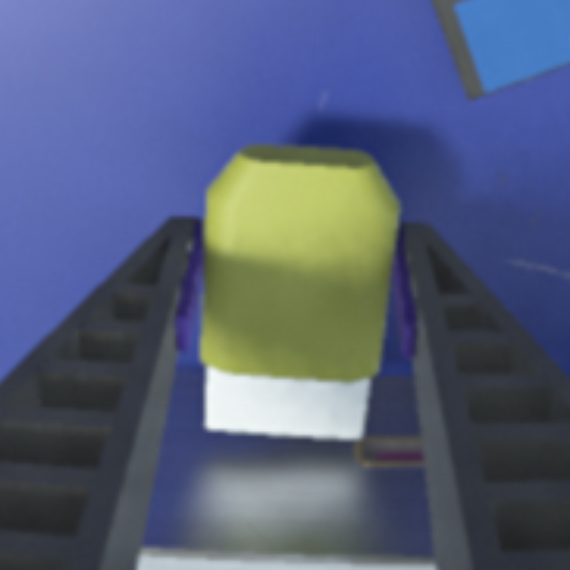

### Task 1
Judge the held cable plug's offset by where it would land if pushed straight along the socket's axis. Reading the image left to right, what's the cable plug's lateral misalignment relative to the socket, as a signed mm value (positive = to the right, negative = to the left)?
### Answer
-23.7 mm
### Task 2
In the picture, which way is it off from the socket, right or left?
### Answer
left
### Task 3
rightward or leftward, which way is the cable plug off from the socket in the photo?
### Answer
leftward
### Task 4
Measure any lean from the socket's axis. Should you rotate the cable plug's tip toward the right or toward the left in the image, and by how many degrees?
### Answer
Toward the right, 2.5°
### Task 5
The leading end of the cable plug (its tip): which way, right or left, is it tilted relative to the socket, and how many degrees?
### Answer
Left, 2.5°
